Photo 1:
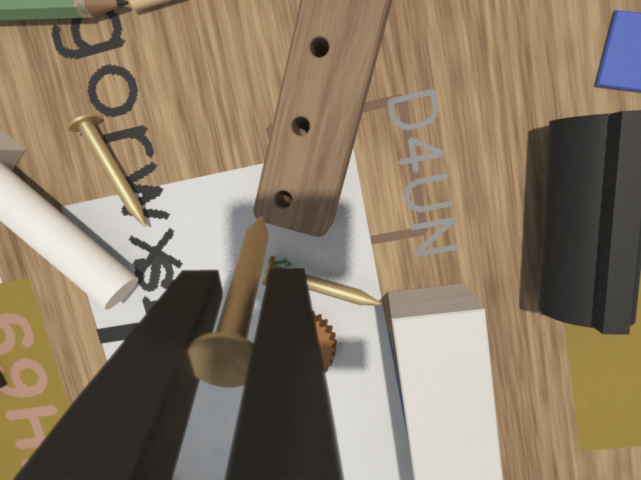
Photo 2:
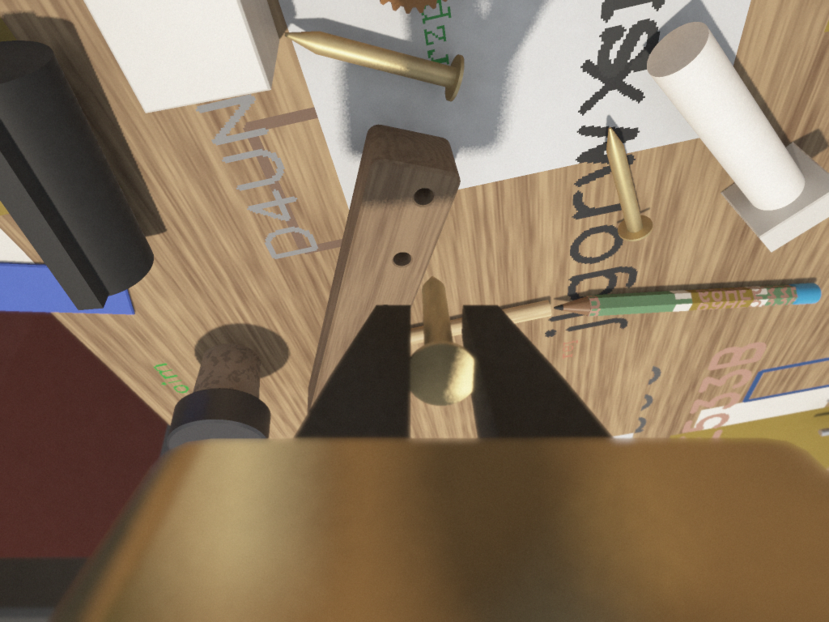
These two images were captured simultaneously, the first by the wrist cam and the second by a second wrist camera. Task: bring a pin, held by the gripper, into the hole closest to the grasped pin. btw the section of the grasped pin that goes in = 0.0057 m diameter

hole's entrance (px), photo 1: (282, 199)
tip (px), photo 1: (261, 217)
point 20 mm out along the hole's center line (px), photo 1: (268, 204)
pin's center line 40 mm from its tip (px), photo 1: (233, 328)
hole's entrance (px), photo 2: (424, 197)
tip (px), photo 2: (432, 277)
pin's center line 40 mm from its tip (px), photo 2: (439, 353)
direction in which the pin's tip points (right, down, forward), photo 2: [-0.01, -0.40, 0.91]
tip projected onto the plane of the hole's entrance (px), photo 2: (416, 193)
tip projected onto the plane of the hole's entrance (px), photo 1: (289, 204)

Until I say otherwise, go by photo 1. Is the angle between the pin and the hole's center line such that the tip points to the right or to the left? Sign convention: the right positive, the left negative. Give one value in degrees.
-6

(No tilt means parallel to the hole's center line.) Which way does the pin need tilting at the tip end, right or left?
Right

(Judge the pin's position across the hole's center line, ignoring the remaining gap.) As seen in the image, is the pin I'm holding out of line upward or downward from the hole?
downward

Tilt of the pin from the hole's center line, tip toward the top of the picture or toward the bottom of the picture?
up

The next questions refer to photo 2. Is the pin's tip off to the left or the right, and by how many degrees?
The right, 2°

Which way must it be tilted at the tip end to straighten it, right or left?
left
